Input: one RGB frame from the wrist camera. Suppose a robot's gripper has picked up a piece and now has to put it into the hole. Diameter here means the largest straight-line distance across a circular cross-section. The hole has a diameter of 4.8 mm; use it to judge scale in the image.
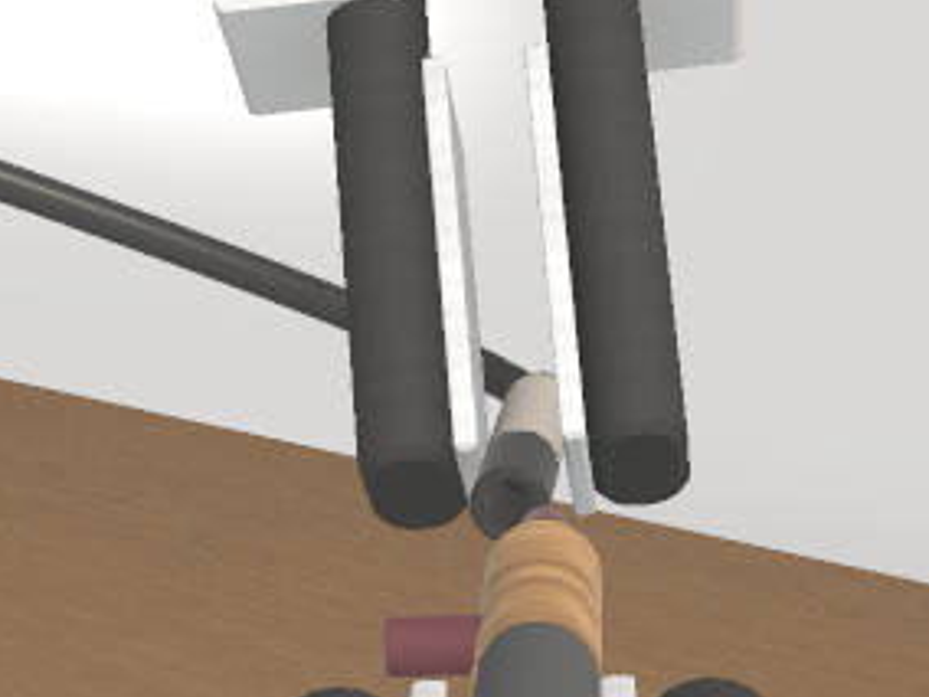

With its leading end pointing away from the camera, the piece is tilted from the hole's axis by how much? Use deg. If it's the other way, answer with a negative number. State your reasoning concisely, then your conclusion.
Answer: Leading end at (545, 528)
30 mm back along its center line: (539, 632)
If it were straight, that would be at (522, 623)
The difference has a component of 4.8 px away from the camera
At about 11.6 px/mm, that's 4.8 / 11.6 = 0.4 mm
Its back end leans asin(0.4 / 30) = 1° that way, so its leading end points towards the camera
=> -1
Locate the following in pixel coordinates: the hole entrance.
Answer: (509, 506)
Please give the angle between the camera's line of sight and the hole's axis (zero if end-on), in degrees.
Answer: 15
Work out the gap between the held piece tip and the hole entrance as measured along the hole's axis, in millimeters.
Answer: 5.7
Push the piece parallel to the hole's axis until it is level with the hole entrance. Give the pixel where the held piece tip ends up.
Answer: (549, 512)
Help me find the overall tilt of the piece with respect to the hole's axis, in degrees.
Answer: 3
